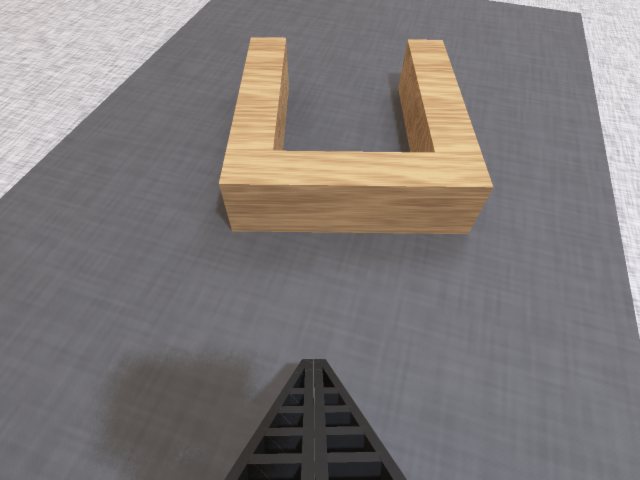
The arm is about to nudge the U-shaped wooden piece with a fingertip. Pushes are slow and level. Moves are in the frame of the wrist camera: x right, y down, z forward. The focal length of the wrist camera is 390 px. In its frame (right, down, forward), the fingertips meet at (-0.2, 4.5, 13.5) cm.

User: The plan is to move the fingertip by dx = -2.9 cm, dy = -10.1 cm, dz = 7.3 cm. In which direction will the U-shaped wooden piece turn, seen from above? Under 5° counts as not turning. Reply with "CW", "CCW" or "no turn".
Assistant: CW

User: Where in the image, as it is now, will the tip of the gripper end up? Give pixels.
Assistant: (261, 134)

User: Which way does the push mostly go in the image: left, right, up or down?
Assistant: up

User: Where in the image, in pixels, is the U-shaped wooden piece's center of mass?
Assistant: (349, 139)
